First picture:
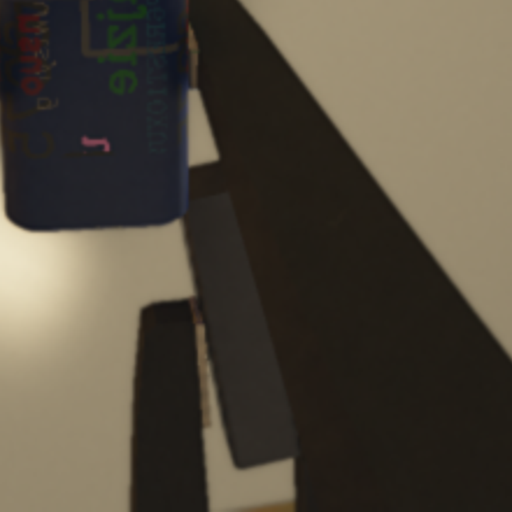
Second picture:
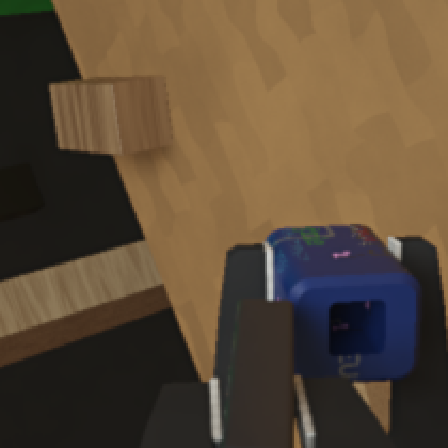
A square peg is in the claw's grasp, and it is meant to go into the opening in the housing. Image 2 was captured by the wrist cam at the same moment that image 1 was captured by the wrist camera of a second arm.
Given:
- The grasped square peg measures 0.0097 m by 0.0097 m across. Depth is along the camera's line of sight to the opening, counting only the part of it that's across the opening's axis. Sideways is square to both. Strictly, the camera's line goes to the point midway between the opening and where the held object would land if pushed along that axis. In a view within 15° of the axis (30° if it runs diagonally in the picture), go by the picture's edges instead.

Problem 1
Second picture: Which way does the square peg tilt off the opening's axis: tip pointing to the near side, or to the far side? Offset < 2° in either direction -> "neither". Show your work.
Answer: Tip at [265, 324]
30 mm back along its center line: [258, 432]
If it were straight, that would be at [295, 405]
The difference has a component of 10.3 px to the far side
At about 6.38 px/mm, that's 10.3 / 6.38 = 1.6 mm
Its back end leans asin(1.6 / 30) = 3° that way, so its tip points to the near side
=> Near side

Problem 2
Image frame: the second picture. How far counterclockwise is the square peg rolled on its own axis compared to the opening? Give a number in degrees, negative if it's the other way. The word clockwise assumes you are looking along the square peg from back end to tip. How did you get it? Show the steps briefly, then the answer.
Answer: Across its tip, its midline runs from [236, 323] to [293, 325]
Matched to the opening, that would run from [236, 323] to [293, 324]
So it's rolled about 2° clockwise
=> -2

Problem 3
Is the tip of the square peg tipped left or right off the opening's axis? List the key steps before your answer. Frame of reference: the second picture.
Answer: Tip at [265, 324]
30 mm back along its center line: [258, 432]
If it were straight, that would be at [295, 405]
The difference has a component of 44.7 px left
At about 7.14 px/mm, that's 44.7 / 7.14 = 6.3 mm
Its back end leans asin(6.3 / 30) = 12° that way, so its tip points right
=> Right

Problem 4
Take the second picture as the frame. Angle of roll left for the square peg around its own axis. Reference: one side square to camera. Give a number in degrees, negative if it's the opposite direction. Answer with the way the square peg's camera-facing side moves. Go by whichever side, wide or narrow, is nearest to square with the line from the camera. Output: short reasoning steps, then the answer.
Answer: Across its tip, its midline runs from [236, 323] to [293, 325]
Square to the camera, that would run from [236, 322] to [293, 326]
So it's rolled about 1° left
=> 1

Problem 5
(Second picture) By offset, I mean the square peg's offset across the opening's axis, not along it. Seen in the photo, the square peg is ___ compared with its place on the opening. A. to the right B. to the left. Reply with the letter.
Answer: B

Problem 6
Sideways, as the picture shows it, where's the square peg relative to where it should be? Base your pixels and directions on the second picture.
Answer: Too far left

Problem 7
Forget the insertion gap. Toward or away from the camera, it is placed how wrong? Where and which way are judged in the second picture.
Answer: Too much toward the camera
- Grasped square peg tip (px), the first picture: [207, 178]
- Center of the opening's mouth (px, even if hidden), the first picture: [91, 184]
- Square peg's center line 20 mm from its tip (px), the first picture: [234, 311]
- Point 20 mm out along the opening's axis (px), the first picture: [94, 310]
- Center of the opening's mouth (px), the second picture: [357, 328]
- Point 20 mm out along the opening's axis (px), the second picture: [387, 378]
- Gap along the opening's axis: 1.8 mm
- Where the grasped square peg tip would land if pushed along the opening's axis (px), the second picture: [263, 320]
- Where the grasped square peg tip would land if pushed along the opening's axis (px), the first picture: [207, 167]

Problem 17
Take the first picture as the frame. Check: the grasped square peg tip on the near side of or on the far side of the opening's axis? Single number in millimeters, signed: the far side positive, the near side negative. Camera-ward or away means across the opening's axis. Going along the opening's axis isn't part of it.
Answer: 4.6

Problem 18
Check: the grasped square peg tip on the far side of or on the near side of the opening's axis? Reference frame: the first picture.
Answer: Far side
